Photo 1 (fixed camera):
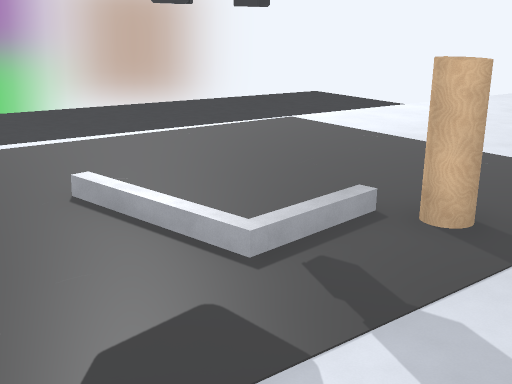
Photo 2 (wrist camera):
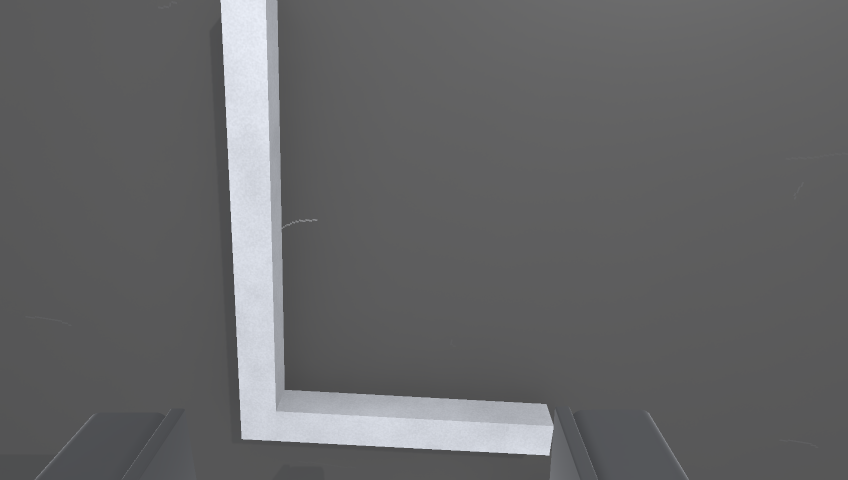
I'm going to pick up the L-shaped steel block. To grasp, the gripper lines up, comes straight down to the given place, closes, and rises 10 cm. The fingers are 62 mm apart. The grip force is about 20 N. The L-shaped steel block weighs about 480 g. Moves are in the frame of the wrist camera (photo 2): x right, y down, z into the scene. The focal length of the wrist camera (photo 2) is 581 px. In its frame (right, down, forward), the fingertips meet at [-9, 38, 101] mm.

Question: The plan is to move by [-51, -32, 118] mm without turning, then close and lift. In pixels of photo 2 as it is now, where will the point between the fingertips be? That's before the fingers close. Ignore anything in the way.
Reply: [264, 255]

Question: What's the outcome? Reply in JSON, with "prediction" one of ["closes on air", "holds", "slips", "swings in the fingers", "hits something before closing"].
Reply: {"prediction": "holds"}

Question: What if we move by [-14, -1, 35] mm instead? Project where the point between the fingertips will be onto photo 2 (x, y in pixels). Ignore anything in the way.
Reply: [324, 395]

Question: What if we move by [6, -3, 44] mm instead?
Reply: [410, 378]

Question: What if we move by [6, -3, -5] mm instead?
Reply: [403, 449]

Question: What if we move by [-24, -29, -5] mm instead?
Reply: [225, 294]

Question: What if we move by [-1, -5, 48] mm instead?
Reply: [385, 366]

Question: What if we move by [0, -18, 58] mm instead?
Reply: [391, 312]
